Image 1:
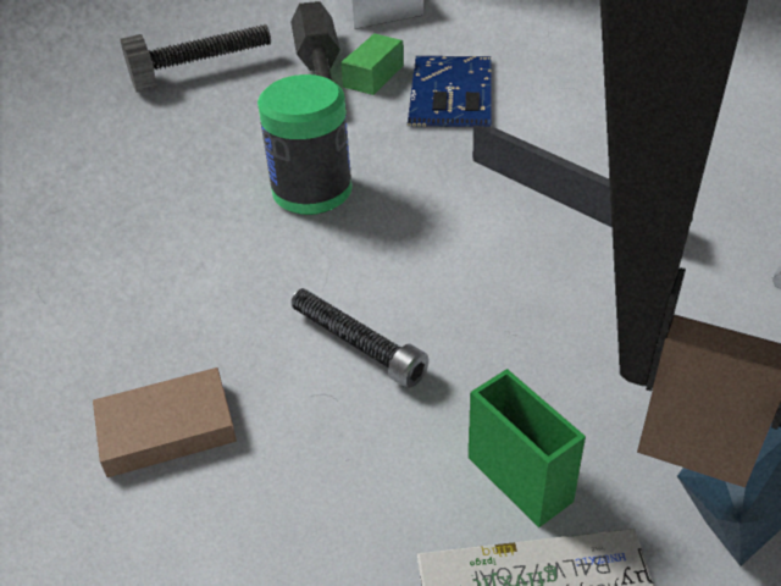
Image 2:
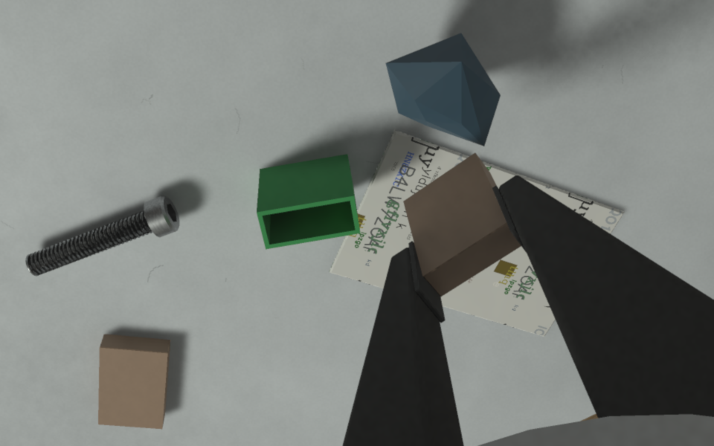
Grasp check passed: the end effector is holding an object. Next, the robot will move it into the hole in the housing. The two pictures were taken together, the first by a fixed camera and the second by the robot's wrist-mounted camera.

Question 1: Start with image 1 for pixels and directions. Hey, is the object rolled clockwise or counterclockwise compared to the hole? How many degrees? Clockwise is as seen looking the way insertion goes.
counterclockwise, 28 degrees

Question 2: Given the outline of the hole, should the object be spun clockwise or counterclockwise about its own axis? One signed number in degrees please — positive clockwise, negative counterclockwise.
28

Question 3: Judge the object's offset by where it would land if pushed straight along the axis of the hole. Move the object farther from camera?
Yes

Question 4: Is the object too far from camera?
No
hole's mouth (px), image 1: [526, 413]
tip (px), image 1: [693, 457]
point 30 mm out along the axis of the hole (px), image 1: [535, 331]
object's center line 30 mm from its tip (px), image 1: [722, 368]
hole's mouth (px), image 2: [309, 223]
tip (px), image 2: [446, 186]
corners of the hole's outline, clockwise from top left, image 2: [262, 215], [350, 200], [355, 230], [269, 244]
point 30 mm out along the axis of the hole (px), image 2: [311, 279]
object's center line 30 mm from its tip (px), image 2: [467, 243]
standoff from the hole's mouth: 14 mm
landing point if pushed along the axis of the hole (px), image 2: [438, 164]
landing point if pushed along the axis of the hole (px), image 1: [681, 492]
